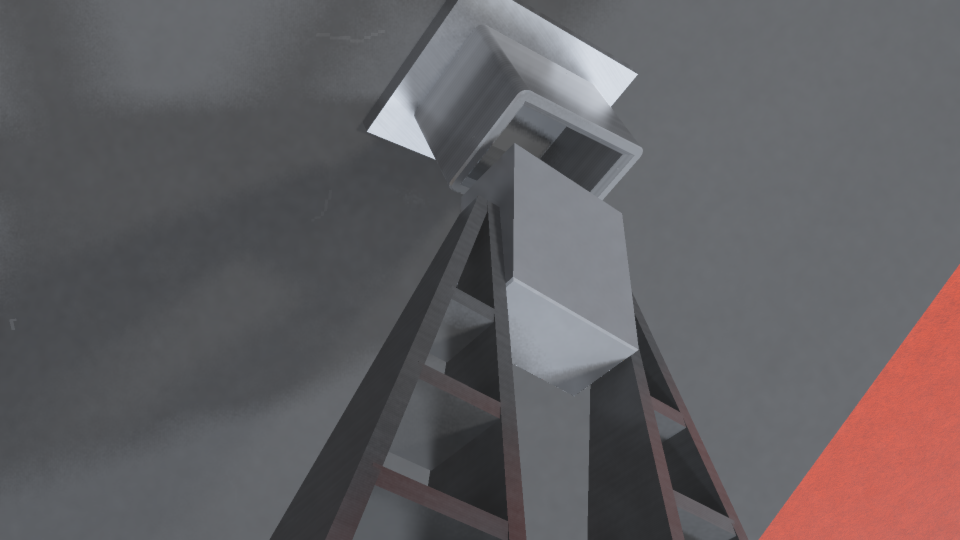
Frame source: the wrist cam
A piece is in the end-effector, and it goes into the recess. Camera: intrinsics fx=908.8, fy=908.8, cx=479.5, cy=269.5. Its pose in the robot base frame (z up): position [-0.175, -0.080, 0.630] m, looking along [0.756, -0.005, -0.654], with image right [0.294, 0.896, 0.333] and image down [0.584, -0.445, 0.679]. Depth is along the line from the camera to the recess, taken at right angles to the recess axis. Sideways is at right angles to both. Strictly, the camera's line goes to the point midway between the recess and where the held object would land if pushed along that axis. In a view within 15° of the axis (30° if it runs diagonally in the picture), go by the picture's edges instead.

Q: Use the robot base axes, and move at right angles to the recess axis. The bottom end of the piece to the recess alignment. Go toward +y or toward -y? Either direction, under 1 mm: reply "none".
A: +y
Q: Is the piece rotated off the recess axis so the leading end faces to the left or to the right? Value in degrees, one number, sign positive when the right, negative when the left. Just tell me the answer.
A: 18
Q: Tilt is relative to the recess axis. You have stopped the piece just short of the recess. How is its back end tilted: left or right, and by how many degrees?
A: Left, 18°
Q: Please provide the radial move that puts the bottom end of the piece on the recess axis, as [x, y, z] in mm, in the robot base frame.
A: [0.1, 4.5, 0.0]
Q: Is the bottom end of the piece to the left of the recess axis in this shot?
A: yes
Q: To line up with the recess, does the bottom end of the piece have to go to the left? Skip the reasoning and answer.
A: no
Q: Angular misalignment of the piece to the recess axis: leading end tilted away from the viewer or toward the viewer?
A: away
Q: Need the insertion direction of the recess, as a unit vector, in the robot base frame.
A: [0.00, 0.00, -1.00]
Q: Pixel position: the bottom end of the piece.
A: (542, 203)
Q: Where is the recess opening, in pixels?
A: (550, 169)
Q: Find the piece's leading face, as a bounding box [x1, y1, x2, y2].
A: [461, 141, 621, 259]
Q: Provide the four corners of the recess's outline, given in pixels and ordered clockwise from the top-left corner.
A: (526, 109), (625, 158), (570, 221), (469, 181)
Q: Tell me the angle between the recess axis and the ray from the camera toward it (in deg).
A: 46 deg
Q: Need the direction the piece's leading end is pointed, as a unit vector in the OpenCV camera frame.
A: [0.03, -0.69, 0.72]
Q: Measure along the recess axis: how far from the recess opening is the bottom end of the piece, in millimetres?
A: 7 mm
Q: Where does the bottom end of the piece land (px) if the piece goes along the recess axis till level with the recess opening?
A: (527, 179)
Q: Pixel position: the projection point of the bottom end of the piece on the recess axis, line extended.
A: (564, 193)
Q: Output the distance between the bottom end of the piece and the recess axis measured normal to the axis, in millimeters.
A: 5 mm
